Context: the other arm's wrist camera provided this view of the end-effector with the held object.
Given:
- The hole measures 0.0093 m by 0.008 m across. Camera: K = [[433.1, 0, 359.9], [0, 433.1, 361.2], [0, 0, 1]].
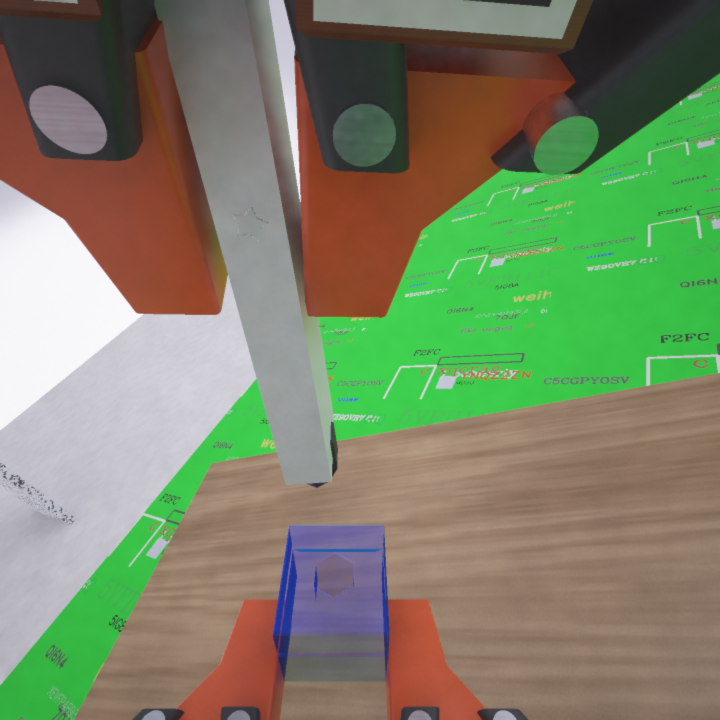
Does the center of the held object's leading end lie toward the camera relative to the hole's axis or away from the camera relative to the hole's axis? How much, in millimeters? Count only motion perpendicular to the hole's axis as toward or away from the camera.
0 mm
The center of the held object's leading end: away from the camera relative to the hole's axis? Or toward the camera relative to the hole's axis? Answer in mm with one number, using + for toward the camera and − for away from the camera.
0
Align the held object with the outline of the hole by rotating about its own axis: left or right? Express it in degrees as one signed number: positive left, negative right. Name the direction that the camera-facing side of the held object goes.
2
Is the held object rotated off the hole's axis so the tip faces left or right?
Right
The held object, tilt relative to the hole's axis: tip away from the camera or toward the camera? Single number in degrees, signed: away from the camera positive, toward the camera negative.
0
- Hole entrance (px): (334, 573)
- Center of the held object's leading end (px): (317, 476)
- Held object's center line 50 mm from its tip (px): (251, 154)
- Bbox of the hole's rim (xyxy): [314, 554, 353, 594]
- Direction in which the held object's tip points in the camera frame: [0.08, 0.81, 0.58]
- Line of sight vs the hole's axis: 29°
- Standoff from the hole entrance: 30 mm
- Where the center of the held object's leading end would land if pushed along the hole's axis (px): (325, 572)
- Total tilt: 5°
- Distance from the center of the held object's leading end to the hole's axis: 2 mm
